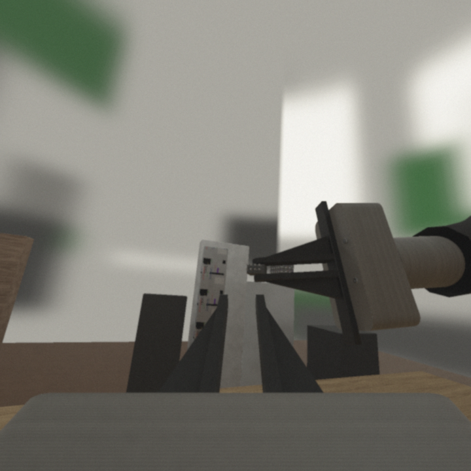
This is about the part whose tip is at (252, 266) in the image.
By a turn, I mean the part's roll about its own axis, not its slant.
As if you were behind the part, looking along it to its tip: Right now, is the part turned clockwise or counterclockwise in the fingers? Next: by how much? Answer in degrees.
Counterclockwise, 9°
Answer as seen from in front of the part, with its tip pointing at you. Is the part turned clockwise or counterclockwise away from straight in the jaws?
Clockwise
